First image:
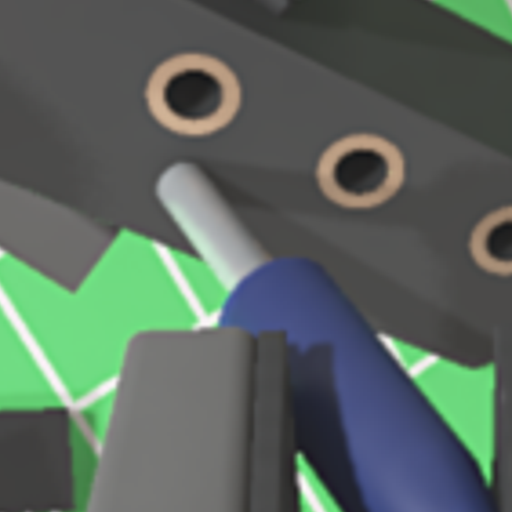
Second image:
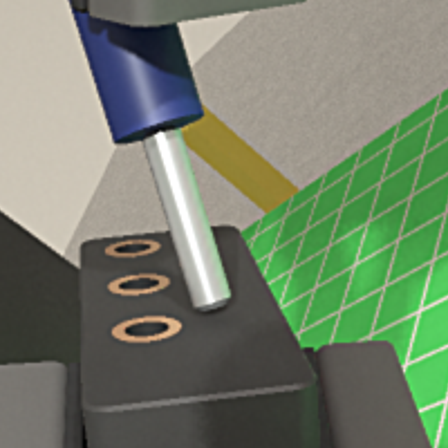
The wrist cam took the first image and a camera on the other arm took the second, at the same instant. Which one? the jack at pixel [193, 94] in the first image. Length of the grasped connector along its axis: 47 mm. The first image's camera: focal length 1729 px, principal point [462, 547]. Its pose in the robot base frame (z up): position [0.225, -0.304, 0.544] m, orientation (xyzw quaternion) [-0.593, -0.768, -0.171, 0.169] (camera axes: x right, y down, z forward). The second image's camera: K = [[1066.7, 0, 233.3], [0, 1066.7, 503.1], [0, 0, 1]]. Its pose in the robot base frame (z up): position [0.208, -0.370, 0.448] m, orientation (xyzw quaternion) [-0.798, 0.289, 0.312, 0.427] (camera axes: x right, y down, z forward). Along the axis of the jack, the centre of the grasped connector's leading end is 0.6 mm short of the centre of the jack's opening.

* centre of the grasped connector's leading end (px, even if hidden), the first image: [178, 181]
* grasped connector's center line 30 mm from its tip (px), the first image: [352, 411]
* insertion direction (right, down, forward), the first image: [-0.16, -0.73, 0.66]
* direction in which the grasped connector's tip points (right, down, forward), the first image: [-0.49, -0.65, 0.58]
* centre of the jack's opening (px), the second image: [146, 329]
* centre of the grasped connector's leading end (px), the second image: [214, 307]
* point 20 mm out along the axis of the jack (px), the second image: [122, 119]
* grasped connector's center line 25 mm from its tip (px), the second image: [136, 56]
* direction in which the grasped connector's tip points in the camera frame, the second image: [0.29, 0.93, 0.22]
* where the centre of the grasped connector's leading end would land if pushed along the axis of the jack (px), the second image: [214, 313]
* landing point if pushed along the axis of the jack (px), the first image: [178, 176]
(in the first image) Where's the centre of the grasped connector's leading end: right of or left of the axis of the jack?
left
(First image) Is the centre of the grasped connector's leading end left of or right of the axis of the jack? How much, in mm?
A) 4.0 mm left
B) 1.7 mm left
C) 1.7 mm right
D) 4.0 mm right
B
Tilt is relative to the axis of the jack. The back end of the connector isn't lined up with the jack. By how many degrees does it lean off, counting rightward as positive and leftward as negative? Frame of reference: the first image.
+20°
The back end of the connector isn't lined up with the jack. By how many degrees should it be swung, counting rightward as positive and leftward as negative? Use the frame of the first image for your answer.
-20°
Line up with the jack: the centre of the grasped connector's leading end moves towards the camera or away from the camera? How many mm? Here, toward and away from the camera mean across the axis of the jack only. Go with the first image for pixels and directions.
towards, 7.3 mm
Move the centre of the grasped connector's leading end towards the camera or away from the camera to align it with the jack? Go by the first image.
towards
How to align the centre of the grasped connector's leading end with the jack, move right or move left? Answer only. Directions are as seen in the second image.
left
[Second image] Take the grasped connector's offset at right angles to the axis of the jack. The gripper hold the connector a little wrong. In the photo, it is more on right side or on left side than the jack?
Right side
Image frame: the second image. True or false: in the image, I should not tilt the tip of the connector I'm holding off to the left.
False
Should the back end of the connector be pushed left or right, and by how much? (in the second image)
Right, 12°
